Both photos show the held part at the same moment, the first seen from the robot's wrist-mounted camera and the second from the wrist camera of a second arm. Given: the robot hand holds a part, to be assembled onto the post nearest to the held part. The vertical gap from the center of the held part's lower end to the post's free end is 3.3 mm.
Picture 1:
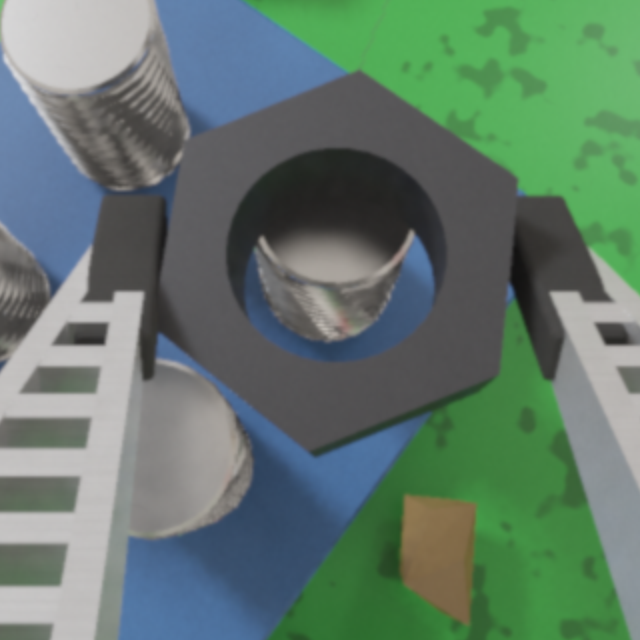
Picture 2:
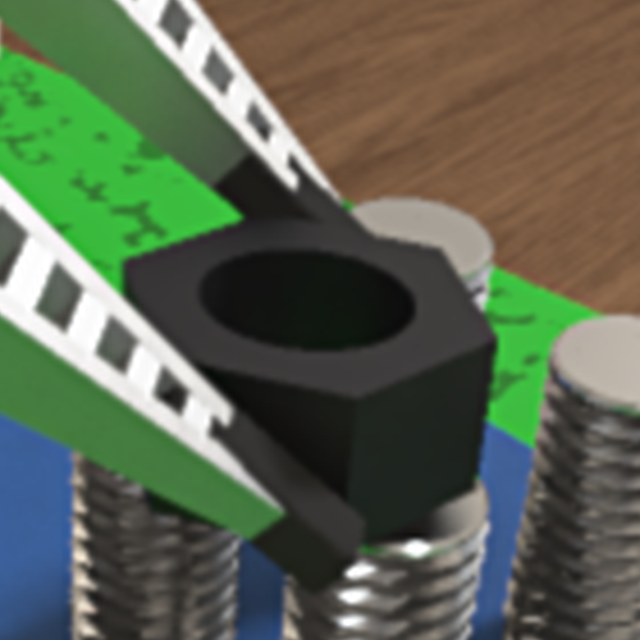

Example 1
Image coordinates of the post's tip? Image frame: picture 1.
(335, 205)
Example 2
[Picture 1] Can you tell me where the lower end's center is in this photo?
(338, 287)
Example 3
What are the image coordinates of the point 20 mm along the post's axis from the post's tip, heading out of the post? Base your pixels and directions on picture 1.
(341, 158)
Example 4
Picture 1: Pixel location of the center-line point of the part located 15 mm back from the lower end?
(336, 262)
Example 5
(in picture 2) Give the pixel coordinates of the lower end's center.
(293, 452)
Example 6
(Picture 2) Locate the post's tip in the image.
(393, 489)
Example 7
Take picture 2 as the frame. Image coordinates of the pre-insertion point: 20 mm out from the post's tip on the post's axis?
(411, 346)
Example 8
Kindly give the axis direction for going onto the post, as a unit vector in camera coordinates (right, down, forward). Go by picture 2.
[-0.08, 0.79, 0.61]
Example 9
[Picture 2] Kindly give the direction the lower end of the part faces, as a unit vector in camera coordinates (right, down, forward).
[-0.08, 0.82, 0.56]
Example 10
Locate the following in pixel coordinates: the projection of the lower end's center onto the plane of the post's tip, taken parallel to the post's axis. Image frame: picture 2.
(291, 475)
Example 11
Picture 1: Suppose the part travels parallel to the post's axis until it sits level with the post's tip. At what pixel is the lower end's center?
(337, 292)
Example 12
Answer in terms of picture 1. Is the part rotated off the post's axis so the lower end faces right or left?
right
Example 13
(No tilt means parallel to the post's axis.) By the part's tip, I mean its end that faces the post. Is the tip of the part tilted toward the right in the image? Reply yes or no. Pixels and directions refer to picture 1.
yes
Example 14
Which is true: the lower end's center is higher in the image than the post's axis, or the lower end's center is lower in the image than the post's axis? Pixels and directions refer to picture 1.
lower
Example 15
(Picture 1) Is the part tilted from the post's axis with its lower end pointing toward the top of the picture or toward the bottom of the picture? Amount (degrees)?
0°
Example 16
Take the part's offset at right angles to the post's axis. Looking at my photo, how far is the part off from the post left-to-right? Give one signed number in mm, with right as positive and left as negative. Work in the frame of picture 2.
-12.2 mm
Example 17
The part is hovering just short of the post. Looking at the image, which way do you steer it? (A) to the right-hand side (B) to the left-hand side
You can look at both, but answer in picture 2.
A
